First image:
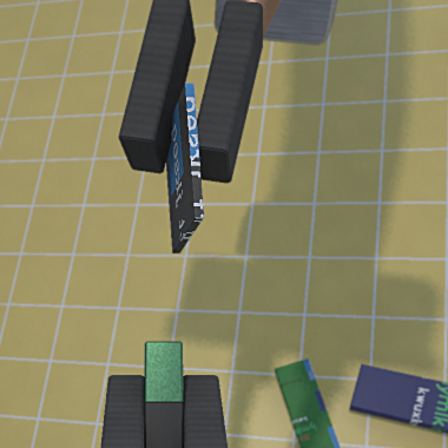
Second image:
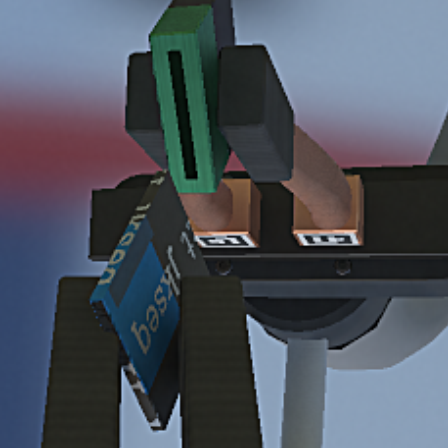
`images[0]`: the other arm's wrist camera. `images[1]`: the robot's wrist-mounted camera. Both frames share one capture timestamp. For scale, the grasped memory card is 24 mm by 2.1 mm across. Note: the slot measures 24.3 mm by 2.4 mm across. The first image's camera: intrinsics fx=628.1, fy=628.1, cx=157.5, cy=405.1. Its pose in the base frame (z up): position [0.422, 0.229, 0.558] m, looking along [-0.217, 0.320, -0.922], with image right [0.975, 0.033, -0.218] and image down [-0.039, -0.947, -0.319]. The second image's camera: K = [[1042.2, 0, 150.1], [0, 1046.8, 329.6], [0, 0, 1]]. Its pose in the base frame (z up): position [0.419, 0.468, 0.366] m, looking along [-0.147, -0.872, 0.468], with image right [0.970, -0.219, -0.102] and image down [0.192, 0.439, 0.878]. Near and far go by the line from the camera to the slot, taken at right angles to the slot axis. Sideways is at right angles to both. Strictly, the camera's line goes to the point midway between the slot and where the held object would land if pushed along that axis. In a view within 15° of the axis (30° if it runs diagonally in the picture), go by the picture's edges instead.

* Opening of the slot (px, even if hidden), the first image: [163, 357]
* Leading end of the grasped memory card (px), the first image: [187, 237]
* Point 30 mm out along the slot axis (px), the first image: [163, 243]
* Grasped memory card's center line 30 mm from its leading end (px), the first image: [178, 119]
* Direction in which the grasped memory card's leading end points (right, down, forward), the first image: [0.07, 0.99, -0.08]
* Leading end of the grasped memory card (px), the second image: [188, 234]
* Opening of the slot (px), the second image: [183, 117]
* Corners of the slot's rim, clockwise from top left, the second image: [167, 50], [180, 49], [198, 179], [185, 179]
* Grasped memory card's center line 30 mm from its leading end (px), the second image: [132, 359]
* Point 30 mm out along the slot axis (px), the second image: [143, 196]
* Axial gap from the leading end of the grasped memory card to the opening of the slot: 28.0 mm
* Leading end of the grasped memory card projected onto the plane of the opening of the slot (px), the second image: [220, 156]
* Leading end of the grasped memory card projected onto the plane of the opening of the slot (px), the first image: [188, 349]
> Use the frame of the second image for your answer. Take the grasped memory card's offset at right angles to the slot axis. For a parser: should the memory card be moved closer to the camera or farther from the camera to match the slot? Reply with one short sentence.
It should be moved closer to the camera.
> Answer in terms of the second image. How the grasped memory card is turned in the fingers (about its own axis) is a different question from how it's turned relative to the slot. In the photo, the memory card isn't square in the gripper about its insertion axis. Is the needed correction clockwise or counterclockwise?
Clockwise
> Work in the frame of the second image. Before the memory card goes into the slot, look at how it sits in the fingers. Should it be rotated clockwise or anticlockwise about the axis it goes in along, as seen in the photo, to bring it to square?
It should be rotated clockwise.
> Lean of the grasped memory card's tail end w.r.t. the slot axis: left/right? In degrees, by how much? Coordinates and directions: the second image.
Left, 1°
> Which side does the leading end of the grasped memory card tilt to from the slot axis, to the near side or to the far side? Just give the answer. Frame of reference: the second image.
Near side
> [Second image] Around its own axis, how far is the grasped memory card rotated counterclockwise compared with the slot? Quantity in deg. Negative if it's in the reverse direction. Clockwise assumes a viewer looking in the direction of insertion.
11
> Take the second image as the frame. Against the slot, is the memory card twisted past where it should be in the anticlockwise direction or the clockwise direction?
anticlockwise
